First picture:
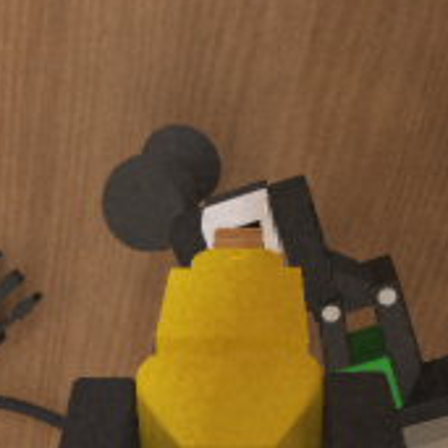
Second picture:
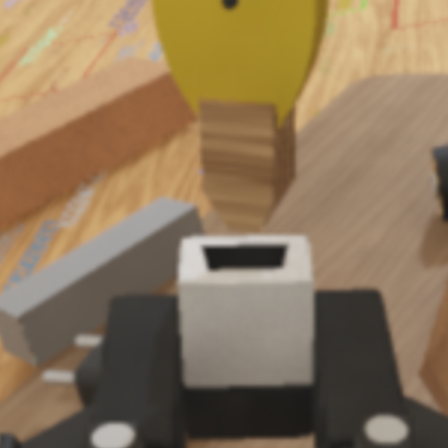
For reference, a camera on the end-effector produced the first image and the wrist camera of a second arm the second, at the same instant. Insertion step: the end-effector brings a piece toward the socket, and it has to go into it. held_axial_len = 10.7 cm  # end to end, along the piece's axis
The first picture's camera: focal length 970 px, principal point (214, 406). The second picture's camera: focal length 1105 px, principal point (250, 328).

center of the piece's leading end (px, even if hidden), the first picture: (239, 234)
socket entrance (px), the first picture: (241, 240)
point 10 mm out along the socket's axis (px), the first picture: (241, 254)
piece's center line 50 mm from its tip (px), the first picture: (235, 316)
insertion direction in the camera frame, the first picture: [0.04, -0.48, 0.88]
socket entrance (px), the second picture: (245, 256)
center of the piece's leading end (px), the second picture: (246, 226)
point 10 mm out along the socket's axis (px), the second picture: (243, 185)
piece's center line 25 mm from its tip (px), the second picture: (242, 34)
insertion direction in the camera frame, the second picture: [0.02, 0.85, 0.52]
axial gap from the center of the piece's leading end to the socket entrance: 3.0 mm
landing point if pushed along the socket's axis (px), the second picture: (247, 247)
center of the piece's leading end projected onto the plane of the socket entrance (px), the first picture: (239, 230)
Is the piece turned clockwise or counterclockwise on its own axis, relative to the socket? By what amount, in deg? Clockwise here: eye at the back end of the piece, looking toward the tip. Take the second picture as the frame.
clockwise, 18°
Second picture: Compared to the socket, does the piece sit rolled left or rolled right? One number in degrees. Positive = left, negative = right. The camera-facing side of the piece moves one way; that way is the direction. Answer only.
18
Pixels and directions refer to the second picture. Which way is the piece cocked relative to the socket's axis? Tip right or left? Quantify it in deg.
0°
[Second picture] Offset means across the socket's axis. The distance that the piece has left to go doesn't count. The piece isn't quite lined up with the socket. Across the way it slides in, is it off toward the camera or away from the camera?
away
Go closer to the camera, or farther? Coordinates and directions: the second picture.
Closer.
